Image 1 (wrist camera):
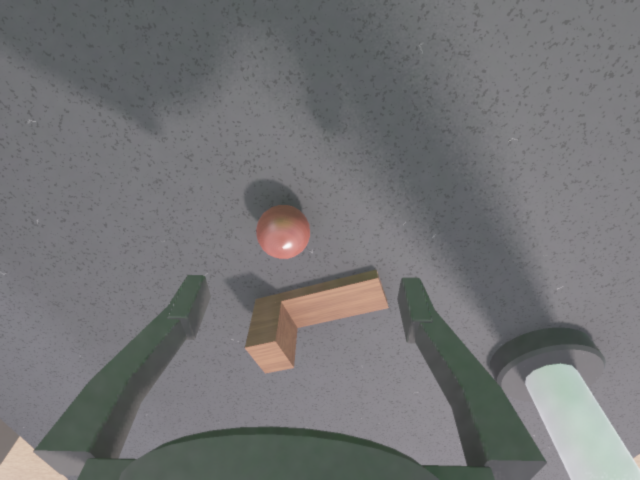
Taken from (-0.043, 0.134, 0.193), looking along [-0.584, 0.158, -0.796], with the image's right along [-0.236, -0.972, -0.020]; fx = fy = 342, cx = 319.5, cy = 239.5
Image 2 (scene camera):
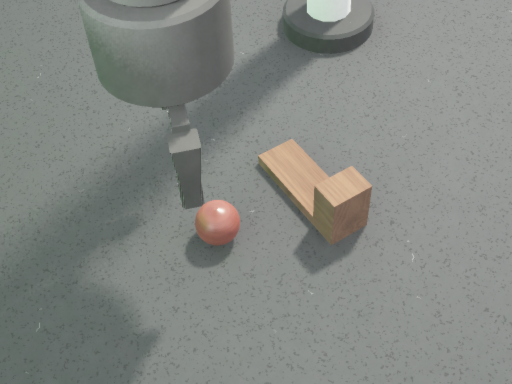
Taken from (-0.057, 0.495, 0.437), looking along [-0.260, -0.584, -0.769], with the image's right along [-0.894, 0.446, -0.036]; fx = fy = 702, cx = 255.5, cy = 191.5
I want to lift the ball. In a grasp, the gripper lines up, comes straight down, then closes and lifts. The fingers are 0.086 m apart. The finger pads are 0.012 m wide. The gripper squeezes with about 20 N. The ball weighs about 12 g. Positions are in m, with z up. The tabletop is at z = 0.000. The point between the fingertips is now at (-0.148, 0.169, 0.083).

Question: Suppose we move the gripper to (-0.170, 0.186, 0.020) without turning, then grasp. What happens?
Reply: It's held firmly, and lifts cleanly.

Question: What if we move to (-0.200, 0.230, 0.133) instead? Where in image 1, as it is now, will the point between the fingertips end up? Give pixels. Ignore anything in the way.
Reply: (197, 466)

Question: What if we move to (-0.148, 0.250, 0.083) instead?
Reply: (143, 312)

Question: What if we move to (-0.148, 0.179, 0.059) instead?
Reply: (288, 256)

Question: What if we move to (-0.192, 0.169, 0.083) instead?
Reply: (325, 345)

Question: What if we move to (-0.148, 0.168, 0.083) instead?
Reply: (305, 287)

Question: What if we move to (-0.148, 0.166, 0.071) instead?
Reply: (311, 268)

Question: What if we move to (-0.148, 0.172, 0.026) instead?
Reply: (305, 218)

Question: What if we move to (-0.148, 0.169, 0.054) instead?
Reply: (306, 247)
